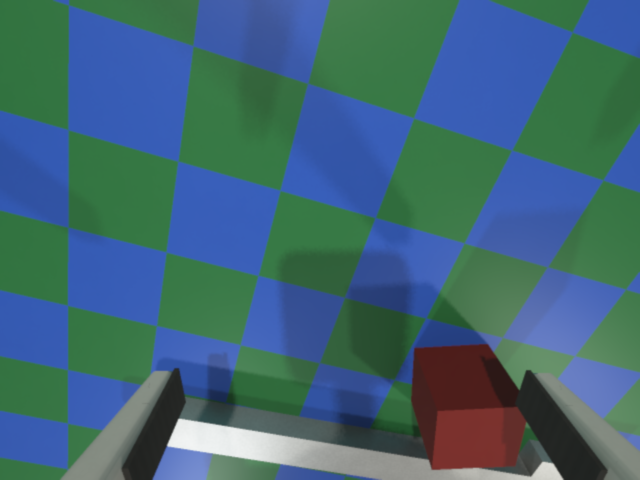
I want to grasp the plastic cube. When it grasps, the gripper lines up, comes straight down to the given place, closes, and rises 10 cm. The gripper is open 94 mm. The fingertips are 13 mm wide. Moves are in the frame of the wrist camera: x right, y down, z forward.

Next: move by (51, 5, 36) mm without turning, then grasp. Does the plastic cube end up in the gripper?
Yes.

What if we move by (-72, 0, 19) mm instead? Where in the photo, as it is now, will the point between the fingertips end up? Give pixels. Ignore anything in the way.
(131, 361)

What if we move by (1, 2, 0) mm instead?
(356, 393)

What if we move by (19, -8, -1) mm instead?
(420, 359)
